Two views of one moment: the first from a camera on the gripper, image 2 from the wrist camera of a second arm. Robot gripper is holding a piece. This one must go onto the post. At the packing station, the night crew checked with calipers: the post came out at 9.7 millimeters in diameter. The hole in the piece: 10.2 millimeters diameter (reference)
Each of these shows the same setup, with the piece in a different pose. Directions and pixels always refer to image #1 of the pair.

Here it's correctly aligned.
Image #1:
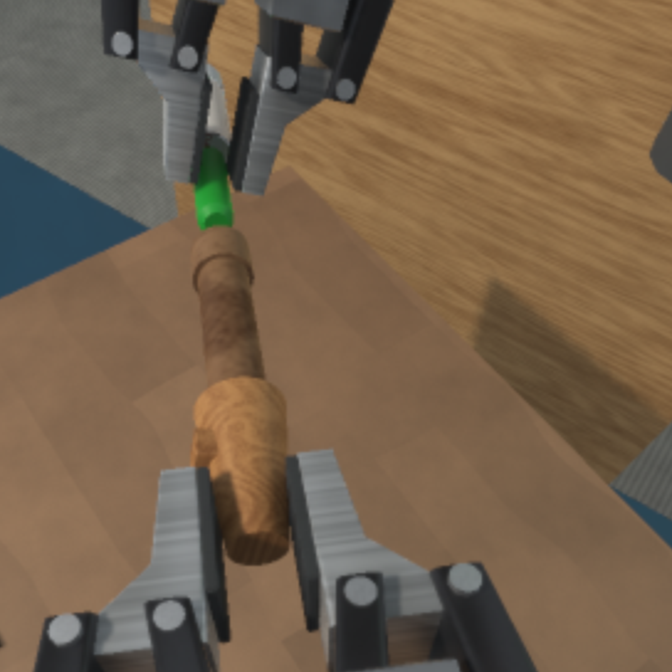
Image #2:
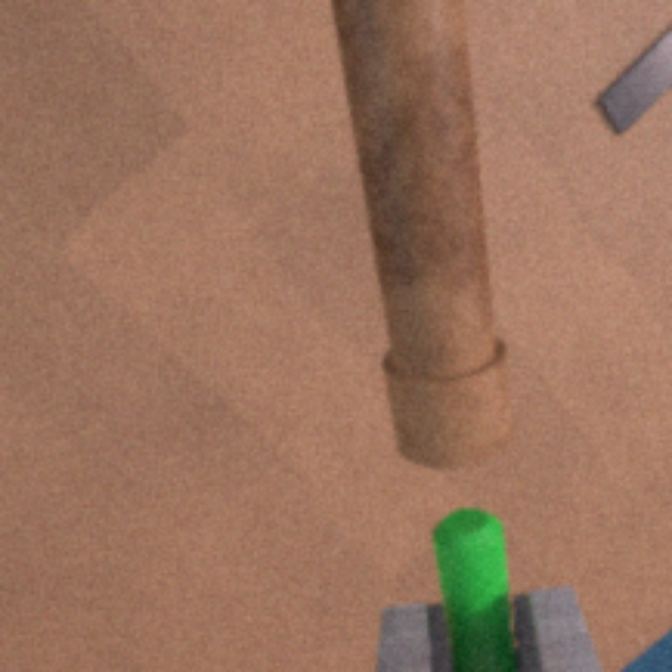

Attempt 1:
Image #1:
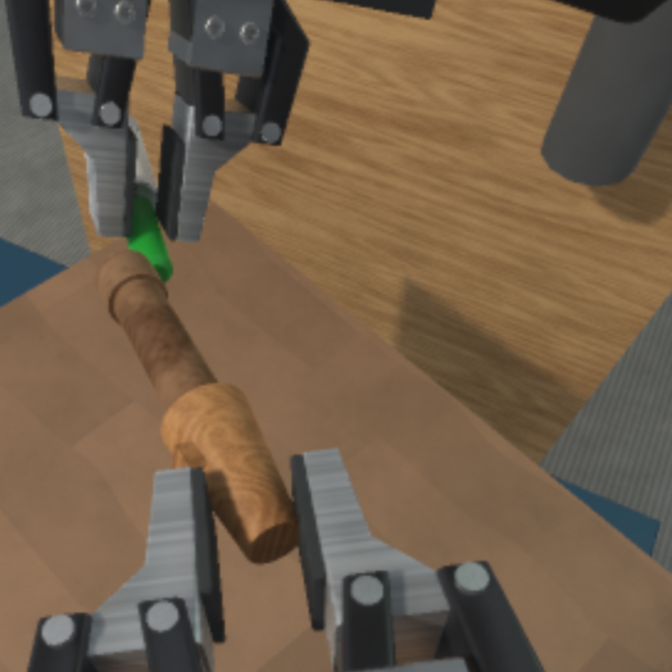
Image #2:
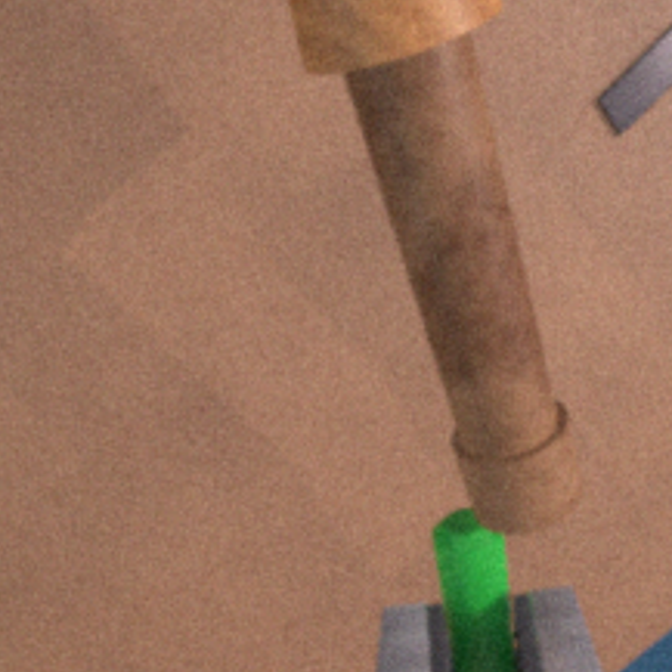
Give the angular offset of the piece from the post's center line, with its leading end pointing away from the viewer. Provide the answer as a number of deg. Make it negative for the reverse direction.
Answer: 0.2
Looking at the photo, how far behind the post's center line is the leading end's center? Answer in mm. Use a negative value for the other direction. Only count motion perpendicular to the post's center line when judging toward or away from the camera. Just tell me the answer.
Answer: -3.9
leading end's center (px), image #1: (124, 276)
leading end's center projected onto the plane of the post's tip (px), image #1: (122, 269)
